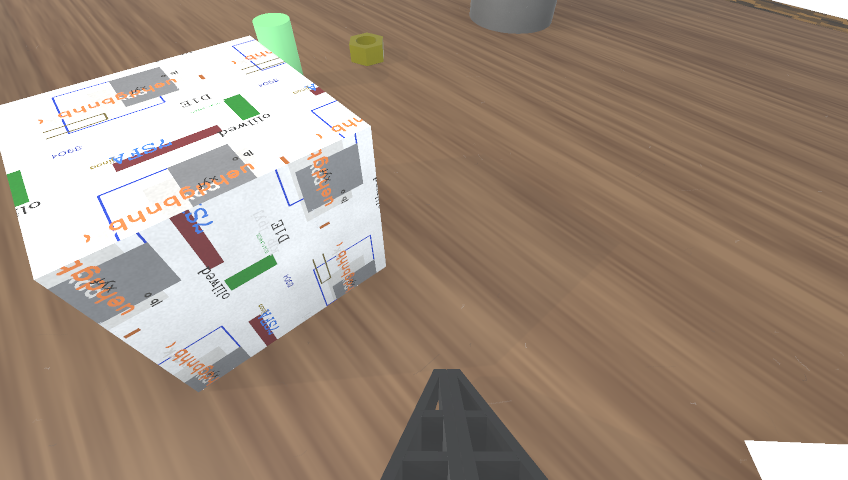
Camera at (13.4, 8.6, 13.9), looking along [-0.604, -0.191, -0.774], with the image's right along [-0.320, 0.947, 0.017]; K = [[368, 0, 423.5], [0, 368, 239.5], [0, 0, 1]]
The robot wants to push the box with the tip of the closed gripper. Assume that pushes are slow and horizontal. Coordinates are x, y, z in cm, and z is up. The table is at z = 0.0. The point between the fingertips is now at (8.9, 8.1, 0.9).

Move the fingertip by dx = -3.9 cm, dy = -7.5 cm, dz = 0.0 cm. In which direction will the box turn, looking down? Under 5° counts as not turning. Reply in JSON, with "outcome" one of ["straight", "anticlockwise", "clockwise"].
{"outcome": "anticlockwise"}

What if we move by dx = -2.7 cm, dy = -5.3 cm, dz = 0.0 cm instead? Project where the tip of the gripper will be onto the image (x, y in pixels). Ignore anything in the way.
(344, 275)
